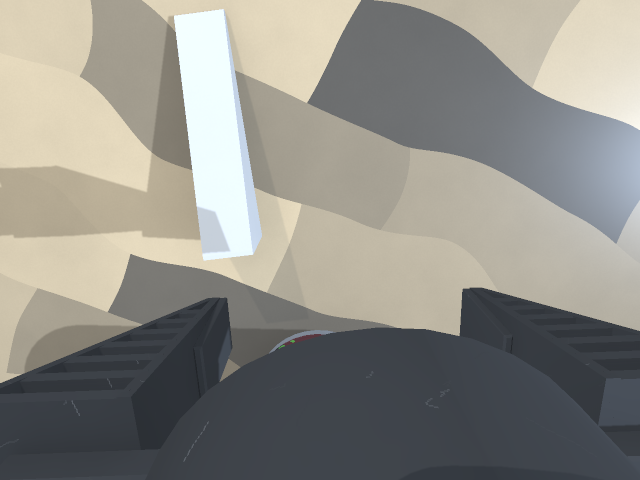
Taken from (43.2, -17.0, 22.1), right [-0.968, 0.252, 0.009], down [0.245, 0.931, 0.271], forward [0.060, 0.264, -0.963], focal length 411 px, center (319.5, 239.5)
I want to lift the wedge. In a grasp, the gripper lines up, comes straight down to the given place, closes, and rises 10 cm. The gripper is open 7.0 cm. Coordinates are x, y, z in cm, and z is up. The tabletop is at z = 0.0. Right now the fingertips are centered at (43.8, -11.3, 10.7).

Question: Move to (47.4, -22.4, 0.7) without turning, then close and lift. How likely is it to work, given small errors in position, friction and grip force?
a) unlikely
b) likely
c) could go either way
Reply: c

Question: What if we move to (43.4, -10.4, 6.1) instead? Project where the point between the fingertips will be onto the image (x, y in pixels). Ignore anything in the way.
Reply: (352, 285)

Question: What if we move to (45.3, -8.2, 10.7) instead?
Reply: (322, 412)
